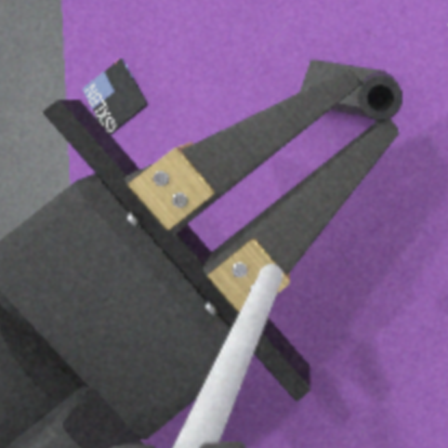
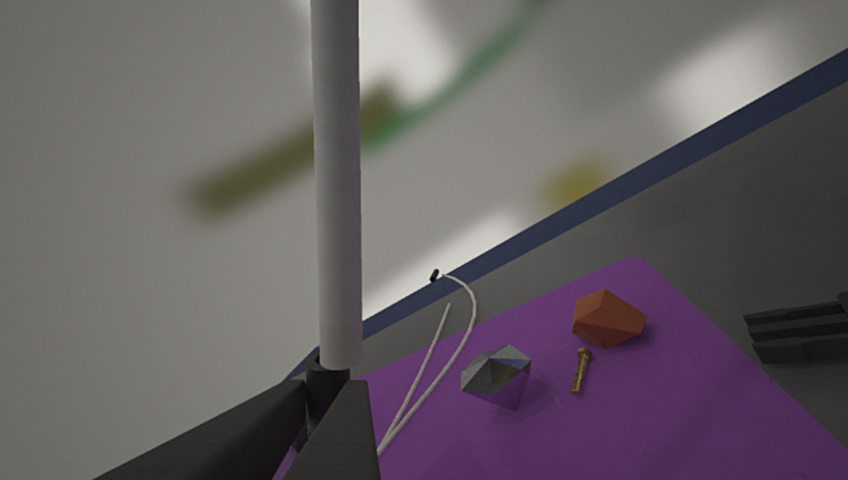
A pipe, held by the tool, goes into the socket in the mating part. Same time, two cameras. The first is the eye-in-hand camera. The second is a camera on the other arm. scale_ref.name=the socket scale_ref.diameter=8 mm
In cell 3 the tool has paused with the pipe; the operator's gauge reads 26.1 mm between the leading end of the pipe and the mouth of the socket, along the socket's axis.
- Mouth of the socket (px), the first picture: x=380, y=98
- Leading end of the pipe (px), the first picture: x=271, y=275
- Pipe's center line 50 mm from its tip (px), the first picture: x=233, y=361
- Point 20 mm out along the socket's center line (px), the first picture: x=381, y=104
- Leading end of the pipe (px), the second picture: x=341, y=359
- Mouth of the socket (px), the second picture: x=328, y=358
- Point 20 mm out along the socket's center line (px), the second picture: x=326, y=296
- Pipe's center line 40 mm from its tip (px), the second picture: x=336, y=73
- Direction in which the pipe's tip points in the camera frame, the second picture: [-0.01, 0.99, 0.12]
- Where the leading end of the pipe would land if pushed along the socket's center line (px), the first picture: x=284, y=246

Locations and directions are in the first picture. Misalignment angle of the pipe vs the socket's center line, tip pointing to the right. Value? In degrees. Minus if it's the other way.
0

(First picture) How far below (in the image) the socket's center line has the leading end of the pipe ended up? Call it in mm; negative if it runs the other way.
+45.1

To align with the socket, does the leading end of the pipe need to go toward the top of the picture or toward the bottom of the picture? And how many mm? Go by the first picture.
Up, 45.1 mm

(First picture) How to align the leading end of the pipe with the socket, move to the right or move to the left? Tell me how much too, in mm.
Right, 29.5 mm

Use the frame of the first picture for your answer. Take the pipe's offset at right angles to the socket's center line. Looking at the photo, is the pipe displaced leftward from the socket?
Yes

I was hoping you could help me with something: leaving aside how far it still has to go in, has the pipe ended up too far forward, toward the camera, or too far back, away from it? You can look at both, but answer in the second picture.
forward

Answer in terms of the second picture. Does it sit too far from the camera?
No.
